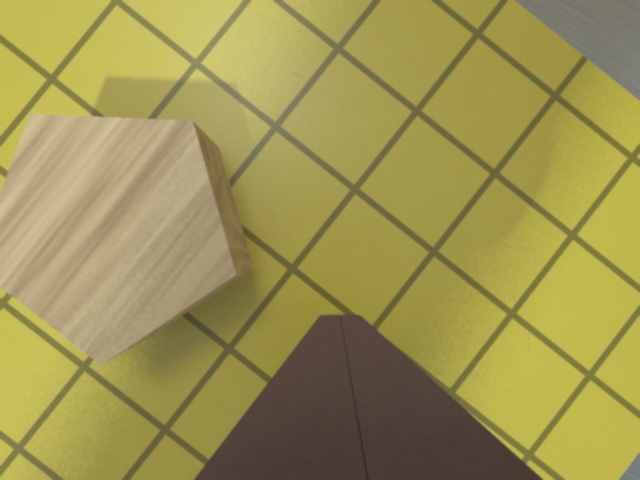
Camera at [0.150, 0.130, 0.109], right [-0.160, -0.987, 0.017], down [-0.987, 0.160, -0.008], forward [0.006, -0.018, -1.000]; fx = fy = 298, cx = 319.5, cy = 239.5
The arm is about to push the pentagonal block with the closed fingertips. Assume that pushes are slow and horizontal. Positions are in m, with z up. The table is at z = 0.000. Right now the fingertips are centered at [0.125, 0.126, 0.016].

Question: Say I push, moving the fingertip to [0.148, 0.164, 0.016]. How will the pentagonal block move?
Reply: It slides along with almost no turn.

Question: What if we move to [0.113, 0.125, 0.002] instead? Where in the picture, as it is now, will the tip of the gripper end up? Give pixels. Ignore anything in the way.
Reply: [344, 342]

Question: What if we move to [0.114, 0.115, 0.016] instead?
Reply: [380, 347]

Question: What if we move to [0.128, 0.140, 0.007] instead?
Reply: [295, 311]

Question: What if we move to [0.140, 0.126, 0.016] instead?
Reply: [331, 272]

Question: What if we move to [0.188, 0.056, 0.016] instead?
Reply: [524, 87]

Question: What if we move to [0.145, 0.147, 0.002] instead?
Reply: [269, 263]
